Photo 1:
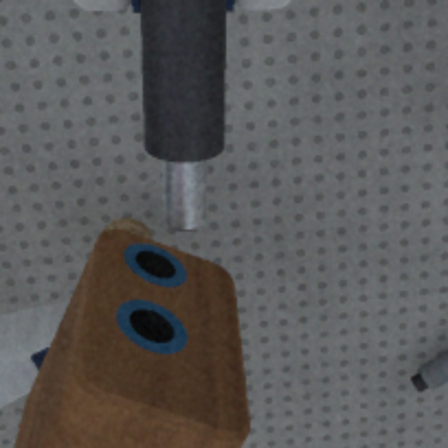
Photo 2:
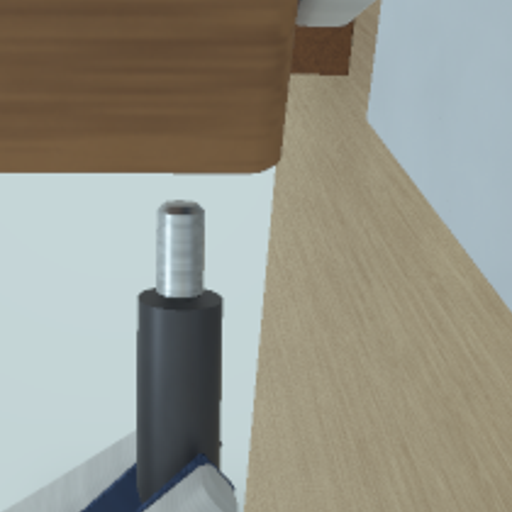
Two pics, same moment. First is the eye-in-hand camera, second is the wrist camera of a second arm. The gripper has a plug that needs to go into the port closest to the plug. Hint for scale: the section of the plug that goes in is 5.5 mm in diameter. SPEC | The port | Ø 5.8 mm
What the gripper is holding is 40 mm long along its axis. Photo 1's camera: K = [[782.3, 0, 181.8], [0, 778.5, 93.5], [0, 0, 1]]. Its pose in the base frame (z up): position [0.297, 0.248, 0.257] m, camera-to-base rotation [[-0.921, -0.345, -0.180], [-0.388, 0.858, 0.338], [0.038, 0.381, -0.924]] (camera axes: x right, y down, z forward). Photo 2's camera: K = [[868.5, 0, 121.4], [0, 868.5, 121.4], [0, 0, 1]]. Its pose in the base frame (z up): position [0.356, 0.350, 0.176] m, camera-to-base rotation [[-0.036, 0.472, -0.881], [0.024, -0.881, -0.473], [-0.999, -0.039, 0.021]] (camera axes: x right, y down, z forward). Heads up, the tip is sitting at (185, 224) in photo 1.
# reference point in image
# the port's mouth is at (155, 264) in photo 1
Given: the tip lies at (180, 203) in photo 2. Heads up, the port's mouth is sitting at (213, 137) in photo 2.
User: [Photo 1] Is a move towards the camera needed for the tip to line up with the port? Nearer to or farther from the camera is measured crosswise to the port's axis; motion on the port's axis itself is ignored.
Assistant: No

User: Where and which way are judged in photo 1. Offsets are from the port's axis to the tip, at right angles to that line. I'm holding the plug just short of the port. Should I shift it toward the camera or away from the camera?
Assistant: I should shift it away from the camera.

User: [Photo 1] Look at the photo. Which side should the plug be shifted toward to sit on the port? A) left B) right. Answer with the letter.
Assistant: A

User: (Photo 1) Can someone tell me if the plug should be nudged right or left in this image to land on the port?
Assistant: It should be nudged left.

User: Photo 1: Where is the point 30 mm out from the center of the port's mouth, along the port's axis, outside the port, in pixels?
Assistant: (248, 70)

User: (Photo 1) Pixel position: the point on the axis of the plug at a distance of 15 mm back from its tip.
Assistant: (184, 115)

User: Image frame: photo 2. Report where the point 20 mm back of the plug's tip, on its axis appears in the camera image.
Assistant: (179, 373)

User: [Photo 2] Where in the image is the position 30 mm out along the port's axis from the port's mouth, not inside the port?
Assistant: (198, 346)

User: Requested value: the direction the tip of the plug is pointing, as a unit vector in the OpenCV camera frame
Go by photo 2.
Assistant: [0.00, -1.00, -0.09]

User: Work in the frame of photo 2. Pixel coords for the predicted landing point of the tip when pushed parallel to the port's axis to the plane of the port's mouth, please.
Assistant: (184, 134)

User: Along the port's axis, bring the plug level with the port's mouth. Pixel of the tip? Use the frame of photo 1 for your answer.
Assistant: (158, 279)

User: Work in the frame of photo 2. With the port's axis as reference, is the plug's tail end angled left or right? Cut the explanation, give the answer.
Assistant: Right

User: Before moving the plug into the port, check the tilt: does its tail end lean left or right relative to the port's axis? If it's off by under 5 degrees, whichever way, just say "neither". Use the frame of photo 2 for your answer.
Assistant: neither
